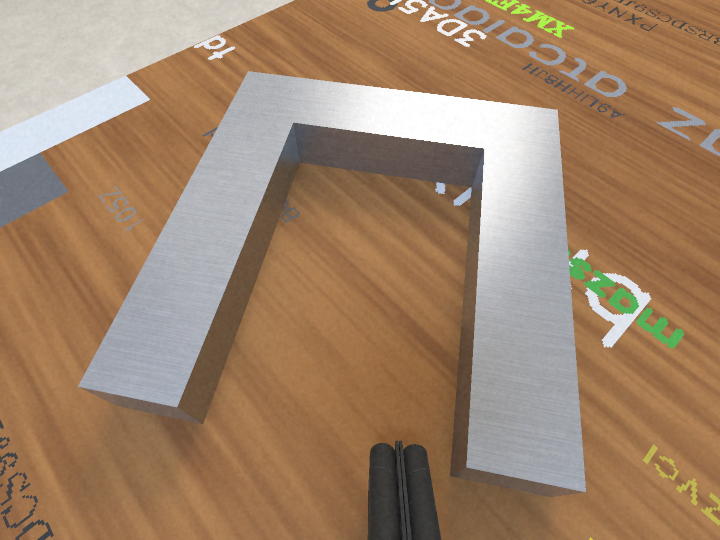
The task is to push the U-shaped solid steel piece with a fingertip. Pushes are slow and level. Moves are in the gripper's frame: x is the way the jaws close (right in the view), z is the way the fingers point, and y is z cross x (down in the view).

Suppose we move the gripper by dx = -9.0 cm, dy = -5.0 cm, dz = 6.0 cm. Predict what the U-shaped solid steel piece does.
It slides, and turns clockwise by about 25° (seen from above).

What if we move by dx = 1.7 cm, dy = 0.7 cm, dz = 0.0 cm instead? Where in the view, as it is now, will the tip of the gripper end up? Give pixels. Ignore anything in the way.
(454, 491)

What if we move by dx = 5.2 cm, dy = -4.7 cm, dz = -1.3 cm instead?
(665, 350)
